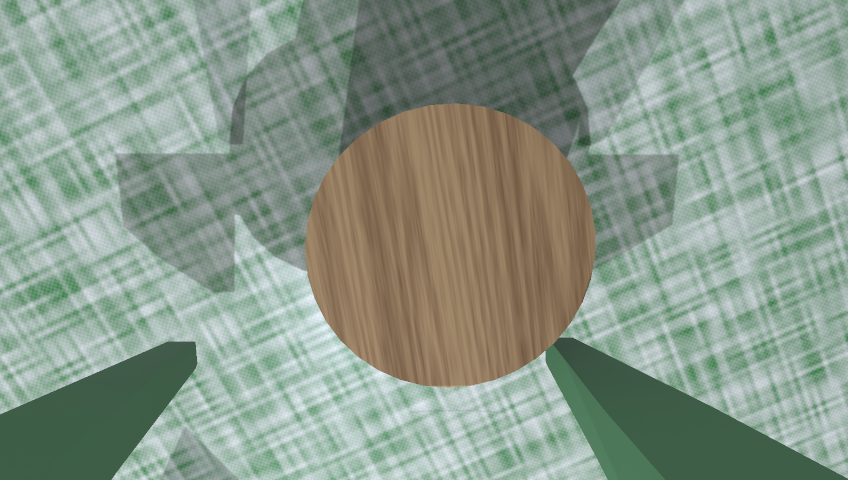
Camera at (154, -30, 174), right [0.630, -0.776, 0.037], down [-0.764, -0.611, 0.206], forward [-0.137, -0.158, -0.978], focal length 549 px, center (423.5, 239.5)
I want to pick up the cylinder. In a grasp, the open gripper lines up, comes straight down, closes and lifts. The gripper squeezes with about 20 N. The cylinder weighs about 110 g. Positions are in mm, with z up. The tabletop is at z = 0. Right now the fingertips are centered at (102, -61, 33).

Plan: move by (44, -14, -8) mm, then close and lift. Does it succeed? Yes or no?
No

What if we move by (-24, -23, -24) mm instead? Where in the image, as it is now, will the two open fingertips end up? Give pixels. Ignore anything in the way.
(239, 418) and (529, 413)
